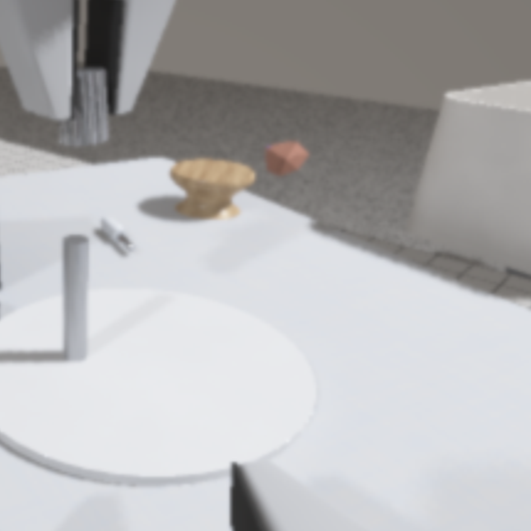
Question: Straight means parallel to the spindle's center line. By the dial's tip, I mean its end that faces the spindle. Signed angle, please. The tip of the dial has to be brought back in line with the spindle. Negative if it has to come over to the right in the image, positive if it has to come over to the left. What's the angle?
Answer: 6°
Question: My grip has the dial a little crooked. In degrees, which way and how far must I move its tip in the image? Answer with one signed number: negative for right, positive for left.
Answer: 6°
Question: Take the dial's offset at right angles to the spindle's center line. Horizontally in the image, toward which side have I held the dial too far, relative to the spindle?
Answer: The right.
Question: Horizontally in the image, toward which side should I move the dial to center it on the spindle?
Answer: The left.
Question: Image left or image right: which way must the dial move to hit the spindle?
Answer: Image left
